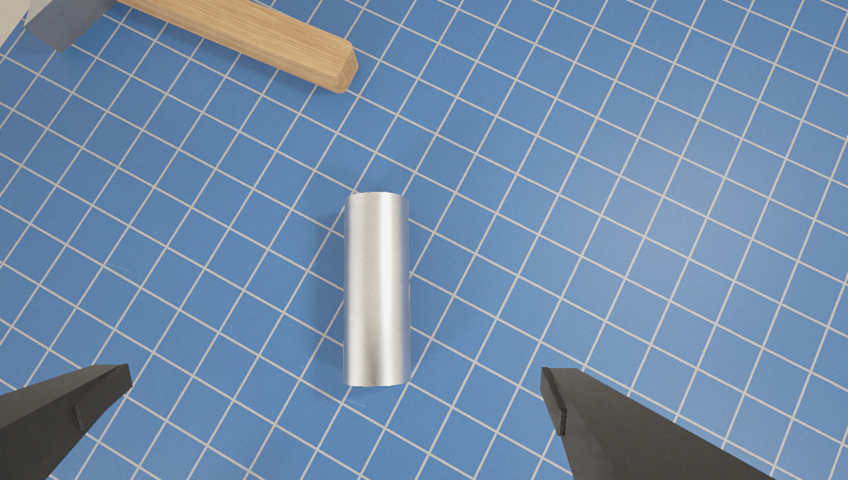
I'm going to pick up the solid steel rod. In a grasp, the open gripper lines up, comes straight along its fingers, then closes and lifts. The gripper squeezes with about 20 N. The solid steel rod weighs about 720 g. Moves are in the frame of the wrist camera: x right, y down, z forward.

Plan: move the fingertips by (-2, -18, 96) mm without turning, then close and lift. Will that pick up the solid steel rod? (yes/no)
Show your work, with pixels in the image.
Open fingertips: (257, 278) and (484, 279)
Their height above the table: 42 mm
Way in: clear.
Between the pads: nothing. They close 6 mm short of it.
Answer: no

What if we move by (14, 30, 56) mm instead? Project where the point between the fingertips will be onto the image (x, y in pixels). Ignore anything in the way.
(396, 409)
